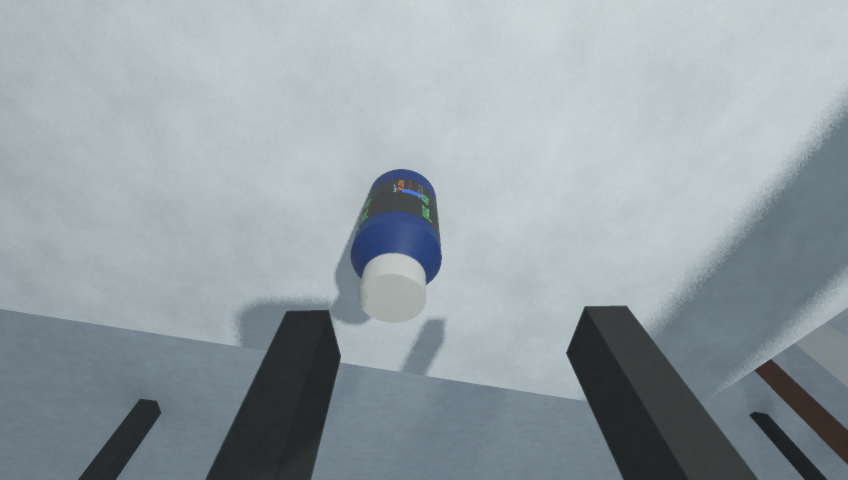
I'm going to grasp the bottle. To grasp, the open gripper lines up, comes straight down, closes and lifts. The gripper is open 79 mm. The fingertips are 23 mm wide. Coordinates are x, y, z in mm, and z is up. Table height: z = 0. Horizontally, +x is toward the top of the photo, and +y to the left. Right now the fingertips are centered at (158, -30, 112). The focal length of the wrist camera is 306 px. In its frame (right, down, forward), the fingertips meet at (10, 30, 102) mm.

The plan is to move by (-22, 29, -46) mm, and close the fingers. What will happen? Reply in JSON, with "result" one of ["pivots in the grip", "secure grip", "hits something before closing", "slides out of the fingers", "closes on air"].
{"result": "secure grip"}

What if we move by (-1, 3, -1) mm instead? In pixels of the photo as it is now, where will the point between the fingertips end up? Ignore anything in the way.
(444, 328)

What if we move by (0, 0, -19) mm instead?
(450, 289)

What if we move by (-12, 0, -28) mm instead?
(447, 296)

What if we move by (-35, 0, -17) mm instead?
(446, 351)
